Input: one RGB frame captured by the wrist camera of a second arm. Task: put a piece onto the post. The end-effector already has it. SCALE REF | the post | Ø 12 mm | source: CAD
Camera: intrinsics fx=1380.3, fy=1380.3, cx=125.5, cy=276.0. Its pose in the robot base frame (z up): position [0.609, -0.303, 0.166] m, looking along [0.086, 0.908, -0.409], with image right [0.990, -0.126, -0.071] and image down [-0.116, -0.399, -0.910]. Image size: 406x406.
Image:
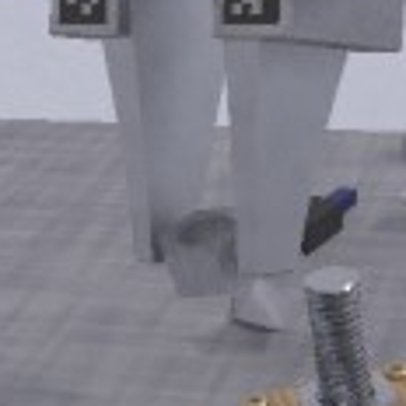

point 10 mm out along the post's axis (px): (325, 234)
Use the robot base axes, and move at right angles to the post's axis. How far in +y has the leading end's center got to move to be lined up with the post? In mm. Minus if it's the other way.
-8.0
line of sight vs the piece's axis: 64°
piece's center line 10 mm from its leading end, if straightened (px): (211, 229)
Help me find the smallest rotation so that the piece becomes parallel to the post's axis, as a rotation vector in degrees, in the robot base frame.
[-1, 8, 0]
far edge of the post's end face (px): (328, 266)
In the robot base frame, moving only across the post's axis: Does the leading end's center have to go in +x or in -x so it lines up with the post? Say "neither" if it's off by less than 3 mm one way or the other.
+x
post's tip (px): (331, 278)
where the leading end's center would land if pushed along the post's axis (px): (221, 285)
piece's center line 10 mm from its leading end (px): (204, 231)
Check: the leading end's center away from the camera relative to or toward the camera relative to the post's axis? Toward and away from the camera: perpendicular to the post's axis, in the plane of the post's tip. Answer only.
away
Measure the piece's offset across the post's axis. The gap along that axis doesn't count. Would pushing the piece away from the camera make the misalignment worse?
Yes
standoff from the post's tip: 2.9 mm
